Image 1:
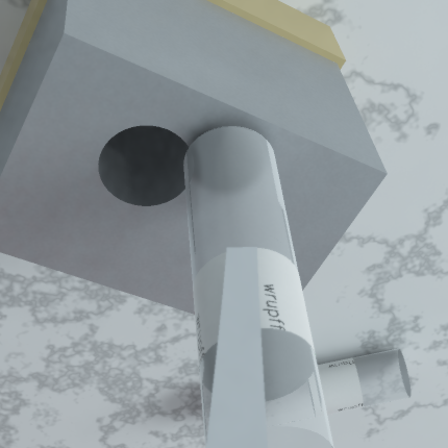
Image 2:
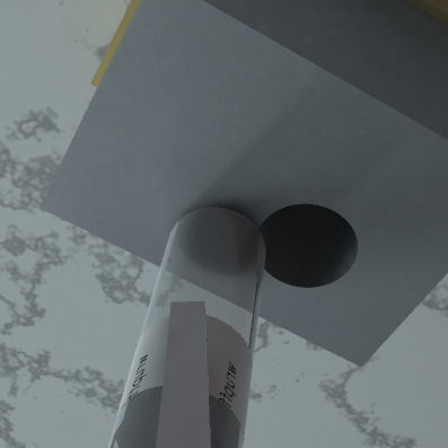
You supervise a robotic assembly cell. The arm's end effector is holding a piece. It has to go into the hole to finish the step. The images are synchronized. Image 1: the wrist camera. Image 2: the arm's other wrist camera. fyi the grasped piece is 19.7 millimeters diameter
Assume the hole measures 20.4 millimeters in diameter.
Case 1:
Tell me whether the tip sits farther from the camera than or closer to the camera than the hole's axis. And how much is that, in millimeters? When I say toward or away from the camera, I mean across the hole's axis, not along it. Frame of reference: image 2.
Farther, 3 mm
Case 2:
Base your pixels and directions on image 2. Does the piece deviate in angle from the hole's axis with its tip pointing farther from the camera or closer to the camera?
Farther
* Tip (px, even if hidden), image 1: (229, 161)
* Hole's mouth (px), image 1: (146, 167)
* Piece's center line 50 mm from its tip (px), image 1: (253, 337)
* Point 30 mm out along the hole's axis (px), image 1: (151, 252)
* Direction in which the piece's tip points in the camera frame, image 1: [-0.11, -0.69, 0.72]
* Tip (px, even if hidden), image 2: (217, 248)
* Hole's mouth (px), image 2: (306, 247)
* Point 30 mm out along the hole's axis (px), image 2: (297, 347)
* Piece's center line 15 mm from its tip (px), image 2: (208, 288)
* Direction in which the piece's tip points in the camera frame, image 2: [0.10, -0.55, 0.83]
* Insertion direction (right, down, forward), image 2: [0.12, -0.63, 0.77]
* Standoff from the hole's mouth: 1 mm
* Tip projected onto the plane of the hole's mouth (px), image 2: (217, 245)
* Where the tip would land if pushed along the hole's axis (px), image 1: (228, 158)
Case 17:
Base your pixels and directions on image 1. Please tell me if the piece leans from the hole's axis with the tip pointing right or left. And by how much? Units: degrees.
Right, 1 degree
